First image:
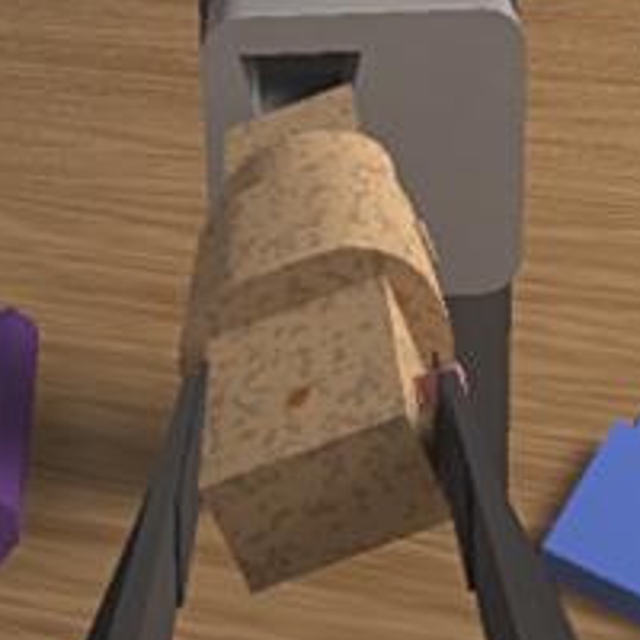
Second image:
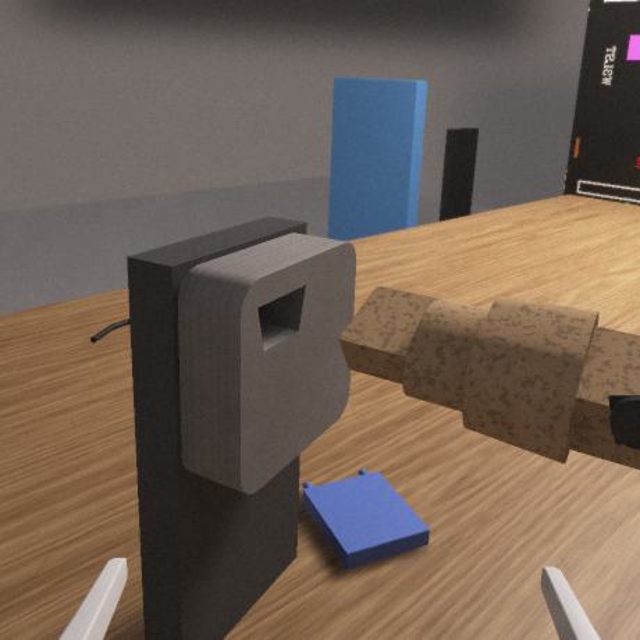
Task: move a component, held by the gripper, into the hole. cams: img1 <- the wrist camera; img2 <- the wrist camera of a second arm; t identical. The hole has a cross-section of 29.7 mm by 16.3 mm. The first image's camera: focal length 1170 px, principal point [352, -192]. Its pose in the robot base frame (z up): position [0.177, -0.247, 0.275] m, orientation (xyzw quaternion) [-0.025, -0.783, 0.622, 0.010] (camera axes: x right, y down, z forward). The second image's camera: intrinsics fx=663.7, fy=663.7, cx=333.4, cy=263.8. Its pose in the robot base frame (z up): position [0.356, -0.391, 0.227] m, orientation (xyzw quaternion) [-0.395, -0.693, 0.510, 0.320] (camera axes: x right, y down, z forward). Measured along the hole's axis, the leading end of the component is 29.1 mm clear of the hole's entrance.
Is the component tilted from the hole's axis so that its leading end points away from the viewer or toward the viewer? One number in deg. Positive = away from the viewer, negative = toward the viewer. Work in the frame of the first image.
-1

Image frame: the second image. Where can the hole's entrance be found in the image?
[282, 318]

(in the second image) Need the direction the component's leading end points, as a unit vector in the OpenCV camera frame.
[-0.89, -0.19, 0.42]

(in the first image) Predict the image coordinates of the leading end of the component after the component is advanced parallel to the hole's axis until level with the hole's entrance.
[300, 74]

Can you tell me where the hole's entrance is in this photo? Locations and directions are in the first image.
[301, 84]

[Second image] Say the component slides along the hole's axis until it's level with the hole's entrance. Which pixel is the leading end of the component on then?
[282, 311]

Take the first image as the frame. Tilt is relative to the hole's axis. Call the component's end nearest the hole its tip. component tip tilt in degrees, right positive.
-2

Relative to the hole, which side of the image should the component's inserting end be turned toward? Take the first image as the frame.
Right

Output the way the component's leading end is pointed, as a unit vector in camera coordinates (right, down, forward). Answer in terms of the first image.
[-0.08, -0.25, 0.97]

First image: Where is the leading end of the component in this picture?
[301, 134]

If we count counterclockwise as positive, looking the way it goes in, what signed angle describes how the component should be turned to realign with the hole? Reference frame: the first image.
-20°

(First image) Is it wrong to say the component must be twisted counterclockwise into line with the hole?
Yes

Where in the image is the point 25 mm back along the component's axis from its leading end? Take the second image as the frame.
[434, 348]

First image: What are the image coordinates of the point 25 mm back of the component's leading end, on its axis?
[306, 201]

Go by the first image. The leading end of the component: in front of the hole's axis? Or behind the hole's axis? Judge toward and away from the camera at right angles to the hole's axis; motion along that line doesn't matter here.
In front

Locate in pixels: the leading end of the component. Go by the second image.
[359, 329]

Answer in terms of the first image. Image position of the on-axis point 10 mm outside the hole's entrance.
[301, 103]

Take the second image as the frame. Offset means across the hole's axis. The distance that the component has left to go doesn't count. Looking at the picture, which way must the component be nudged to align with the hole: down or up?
Down
